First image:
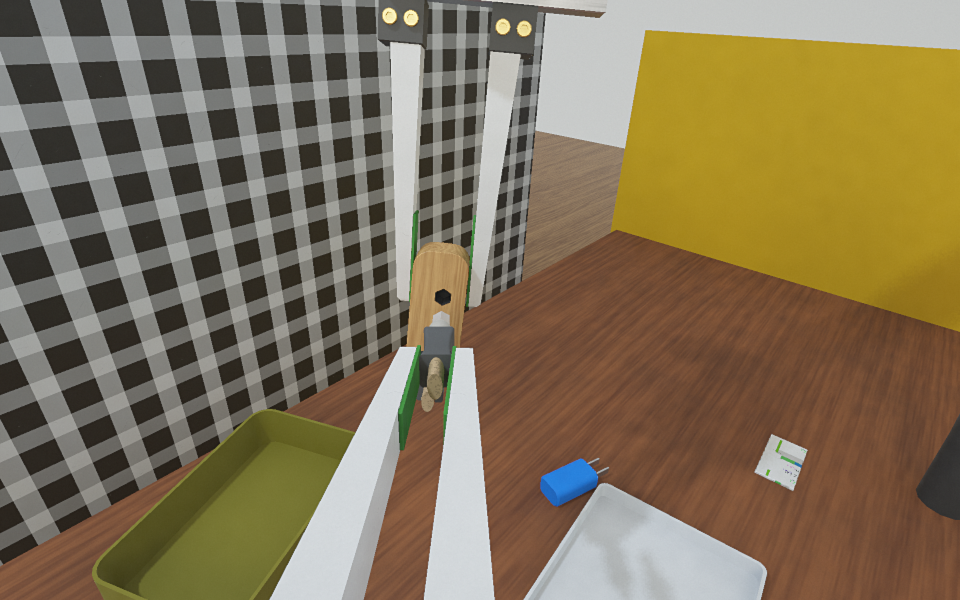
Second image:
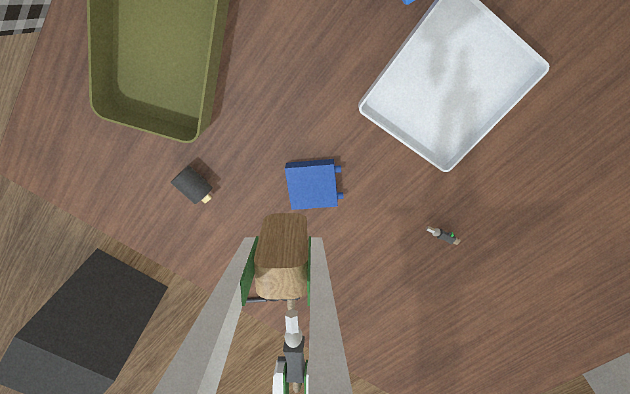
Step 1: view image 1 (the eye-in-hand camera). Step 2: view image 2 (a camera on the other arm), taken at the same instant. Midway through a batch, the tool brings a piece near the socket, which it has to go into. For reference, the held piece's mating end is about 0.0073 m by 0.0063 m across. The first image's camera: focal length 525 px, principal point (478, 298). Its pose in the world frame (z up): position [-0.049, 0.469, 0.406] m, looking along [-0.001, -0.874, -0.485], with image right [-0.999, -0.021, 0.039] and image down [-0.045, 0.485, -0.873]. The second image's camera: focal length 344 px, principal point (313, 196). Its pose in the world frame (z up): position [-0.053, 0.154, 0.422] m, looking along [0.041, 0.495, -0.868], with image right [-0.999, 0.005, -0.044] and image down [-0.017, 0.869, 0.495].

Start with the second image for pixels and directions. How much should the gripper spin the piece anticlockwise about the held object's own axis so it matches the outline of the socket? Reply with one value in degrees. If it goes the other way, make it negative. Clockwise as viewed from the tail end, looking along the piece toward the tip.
-6
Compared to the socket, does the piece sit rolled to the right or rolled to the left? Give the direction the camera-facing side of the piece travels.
Left
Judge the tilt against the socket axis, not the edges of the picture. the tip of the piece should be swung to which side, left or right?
right
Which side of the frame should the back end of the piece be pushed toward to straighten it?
Left
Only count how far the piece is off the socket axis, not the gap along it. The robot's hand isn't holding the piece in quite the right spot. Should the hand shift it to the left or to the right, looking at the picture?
It should shift it to the left.
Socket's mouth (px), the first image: (442, 297)
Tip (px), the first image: (441, 319)
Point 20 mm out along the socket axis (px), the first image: (439, 314)
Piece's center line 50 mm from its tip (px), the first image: (435, 384)
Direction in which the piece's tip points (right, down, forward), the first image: [-0.03, -0.36, 0.93]
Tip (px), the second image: (291, 313)
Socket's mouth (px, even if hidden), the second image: (287, 273)
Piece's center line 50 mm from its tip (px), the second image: (297, 384)
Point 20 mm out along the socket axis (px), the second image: (288, 306)
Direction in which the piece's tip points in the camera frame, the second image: [-0.04, -0.93, -0.36]
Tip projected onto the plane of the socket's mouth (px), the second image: (290, 273)
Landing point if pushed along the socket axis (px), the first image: (446, 297)
